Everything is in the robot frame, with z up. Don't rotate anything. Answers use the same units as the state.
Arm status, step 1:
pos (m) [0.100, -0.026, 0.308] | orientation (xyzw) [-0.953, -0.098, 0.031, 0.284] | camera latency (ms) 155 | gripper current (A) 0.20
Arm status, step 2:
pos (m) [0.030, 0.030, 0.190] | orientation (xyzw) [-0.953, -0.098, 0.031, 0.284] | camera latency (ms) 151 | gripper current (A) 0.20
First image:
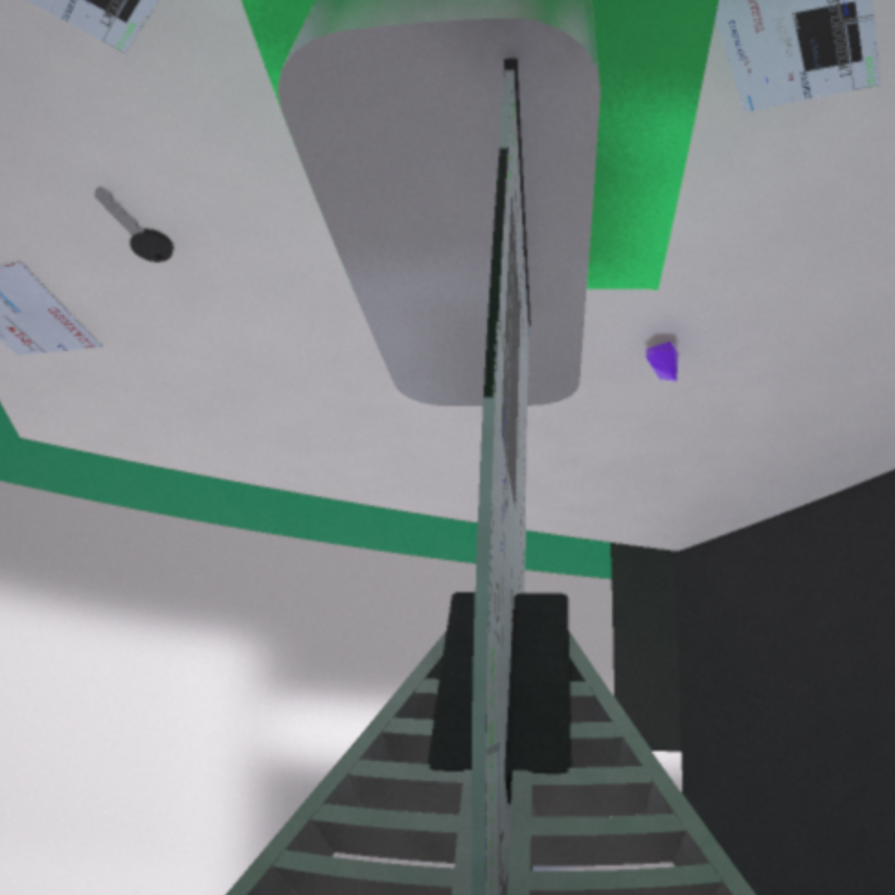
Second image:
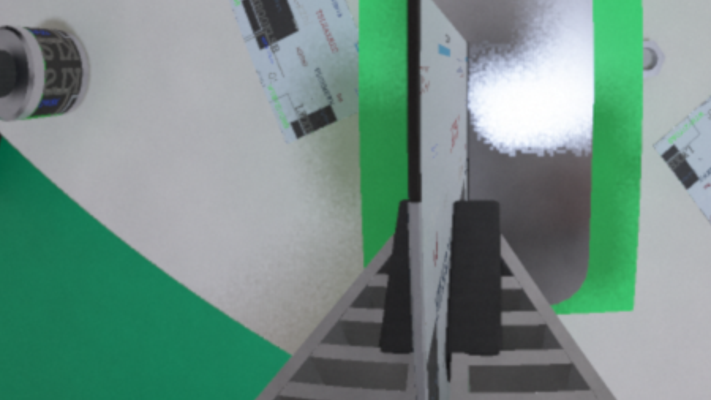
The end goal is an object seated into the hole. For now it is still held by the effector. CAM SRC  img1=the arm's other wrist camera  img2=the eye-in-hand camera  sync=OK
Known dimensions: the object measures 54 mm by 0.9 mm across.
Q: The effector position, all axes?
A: [0.030, 0.030, 0.190]
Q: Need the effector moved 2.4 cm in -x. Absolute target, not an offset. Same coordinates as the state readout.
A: [0.006, 0.030, 0.190]
